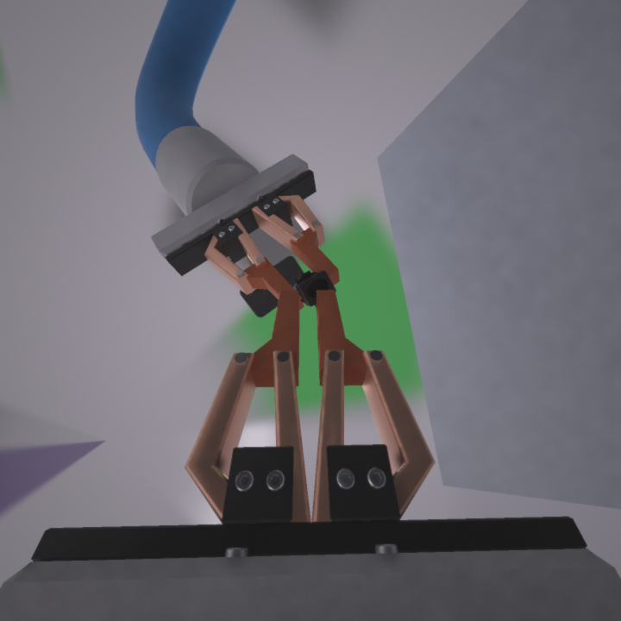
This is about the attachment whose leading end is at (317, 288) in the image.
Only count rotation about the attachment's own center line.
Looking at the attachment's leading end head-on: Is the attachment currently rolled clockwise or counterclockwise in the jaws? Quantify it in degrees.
clockwise, 4 degrees

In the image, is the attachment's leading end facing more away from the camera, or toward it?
toward

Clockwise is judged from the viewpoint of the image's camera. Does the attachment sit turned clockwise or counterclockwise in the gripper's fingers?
clockwise
